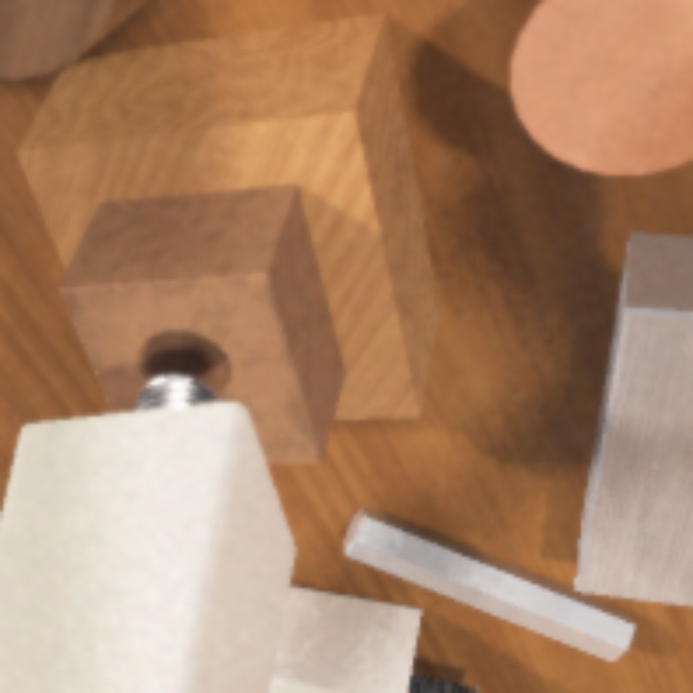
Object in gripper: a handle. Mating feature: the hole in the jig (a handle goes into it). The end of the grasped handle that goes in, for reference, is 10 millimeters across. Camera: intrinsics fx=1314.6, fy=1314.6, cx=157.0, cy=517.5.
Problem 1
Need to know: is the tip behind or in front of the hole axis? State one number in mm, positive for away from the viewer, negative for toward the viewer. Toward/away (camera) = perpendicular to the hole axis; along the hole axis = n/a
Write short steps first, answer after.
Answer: Tip at (180, 404), hole at (186, 368)
Gap along the axis ≈ 10.8 mm
Pushed straight in, it lands at (203, 342)
Its miss has a component of 30.3 px toward the viewer
Scale that way ≈ 5.82 px/mm
Offset = 30.3 / 5.82 = 5.2 mm
Answer: -5.2

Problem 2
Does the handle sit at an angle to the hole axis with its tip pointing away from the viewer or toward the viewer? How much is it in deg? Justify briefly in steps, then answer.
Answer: If it were straight, the handle would be seen about 47° from end-on
It's seen about 45° from end-on
Its tail end leans 47 - 45 = 2° toward the viewer, so its tip points away from the viewer
Answer: Away, 2°

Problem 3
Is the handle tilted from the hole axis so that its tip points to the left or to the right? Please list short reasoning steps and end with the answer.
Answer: Tip at (180, 404)
30 mm back along its center line: (137, 611)
If it were straight, that would be at (105, 607)
The difference has a component of 30.9 px to the right
At about 9.84 px/mm, that's 30.9 / 9.84 = 3.1 mm
Its tail end leans asin(3.1 / 30) = 6° that way, so its tip points to the left
Answer: Left
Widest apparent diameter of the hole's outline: 90 px
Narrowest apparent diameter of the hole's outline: 63 px
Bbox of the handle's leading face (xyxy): [140, 373, 221, 433]
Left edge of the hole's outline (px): (143, 352)
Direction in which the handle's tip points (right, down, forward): [0.16, -0.75, 0.64]
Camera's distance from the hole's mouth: 16.4 cm
